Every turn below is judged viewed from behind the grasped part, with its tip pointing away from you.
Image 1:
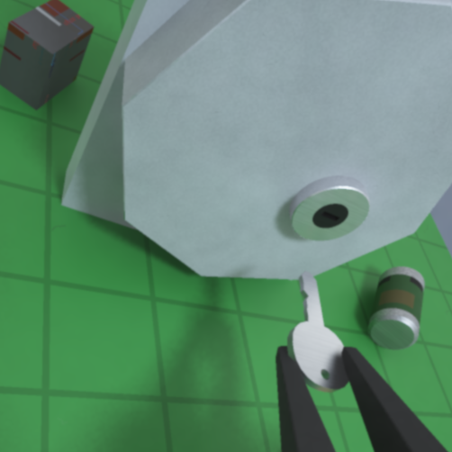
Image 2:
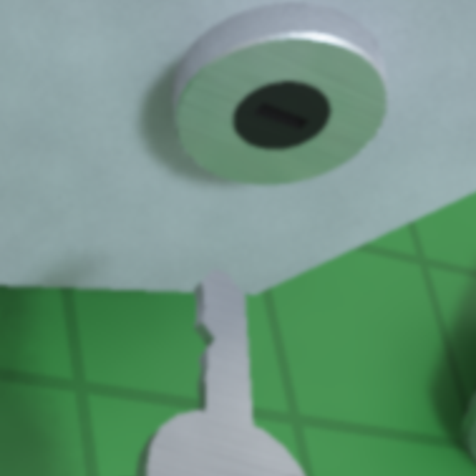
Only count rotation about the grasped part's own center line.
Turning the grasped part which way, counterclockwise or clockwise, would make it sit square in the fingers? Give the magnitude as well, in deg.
24 degrees counterclockwise
